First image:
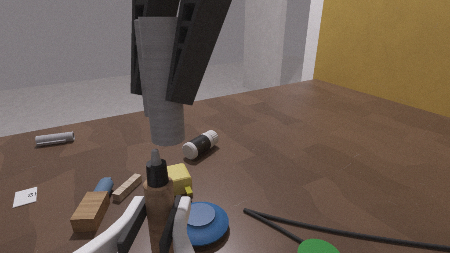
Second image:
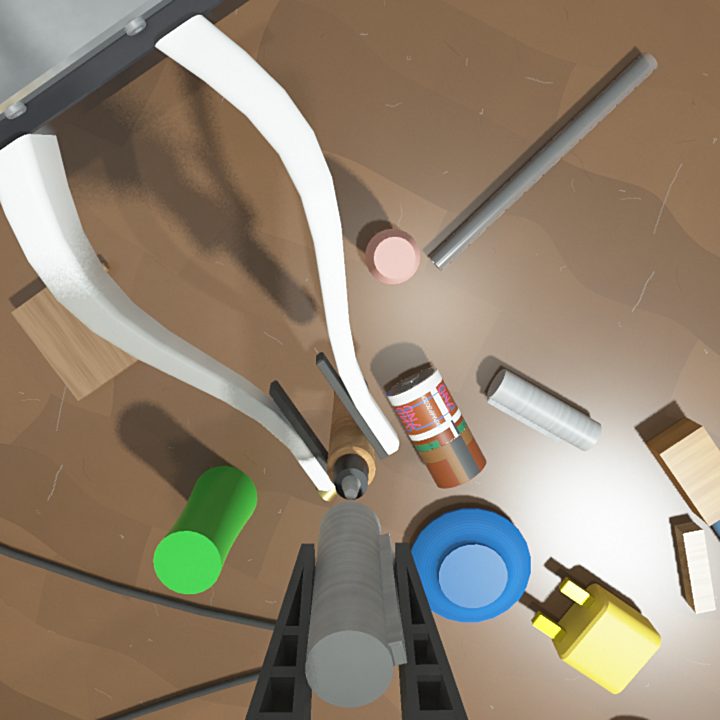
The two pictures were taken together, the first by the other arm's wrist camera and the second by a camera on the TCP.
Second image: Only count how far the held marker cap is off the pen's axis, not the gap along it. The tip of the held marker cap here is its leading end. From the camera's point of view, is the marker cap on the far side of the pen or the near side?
The far side
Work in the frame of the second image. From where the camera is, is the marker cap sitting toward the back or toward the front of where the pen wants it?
back
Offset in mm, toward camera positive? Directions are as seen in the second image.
-8.5 mm
